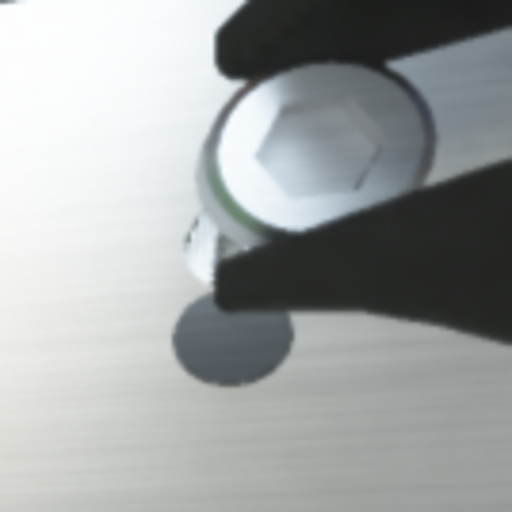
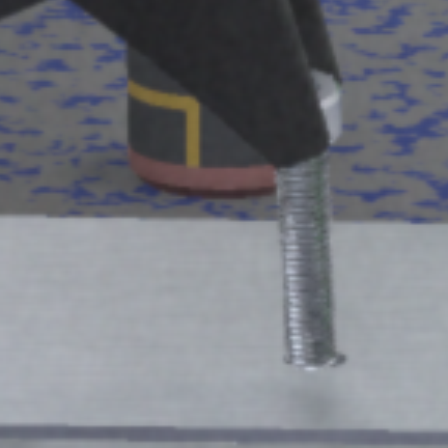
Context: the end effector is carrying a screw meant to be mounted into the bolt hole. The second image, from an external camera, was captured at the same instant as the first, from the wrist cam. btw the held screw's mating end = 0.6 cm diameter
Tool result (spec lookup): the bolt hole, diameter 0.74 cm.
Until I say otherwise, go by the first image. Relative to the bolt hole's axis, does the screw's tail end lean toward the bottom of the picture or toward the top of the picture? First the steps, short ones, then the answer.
Leading end at x=232, y=247
30 mm back along its center line: x=301, y=167
If it were straight, that would be at x=293, y=330
The difference has a component of 161.9 px toward the top of the picture
At about 19.62 px/mm, that's 161.9 / 19.62 = 8.3 mm
Its tail end leans asin(8.3 / 30) = 16° that way, so its leading end points toward the bottom of the picture
Final answer: Up

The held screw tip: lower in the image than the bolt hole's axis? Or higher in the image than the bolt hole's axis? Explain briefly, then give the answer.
Leading end at x=232, y=247, bolt hole at x=232, y=337
Gap along the axis ≈ 2.3 mm
Pushed straight in, it lands at x=228, y=242
Its miss has a component of 95.0 px toward the top of the picture
Scale that way ≈ 14.03 px/mm
Offset = 95.0 / 14.03 = 6.8 mm
Final answer: Higher
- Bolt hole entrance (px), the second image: x=314, y=358
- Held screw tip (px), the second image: x=311, y=357
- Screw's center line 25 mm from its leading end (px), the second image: x=302, y=167
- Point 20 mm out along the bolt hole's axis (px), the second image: x=314, y=189
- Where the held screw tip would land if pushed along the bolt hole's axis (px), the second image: x=311, y=376

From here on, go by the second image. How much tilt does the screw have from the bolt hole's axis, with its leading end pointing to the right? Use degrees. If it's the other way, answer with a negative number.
2

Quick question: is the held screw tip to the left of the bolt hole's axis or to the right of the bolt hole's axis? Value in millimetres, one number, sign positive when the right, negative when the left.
-0.4

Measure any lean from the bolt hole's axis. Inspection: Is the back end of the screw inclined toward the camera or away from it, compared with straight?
The back end is inclined 16° toward the camera.
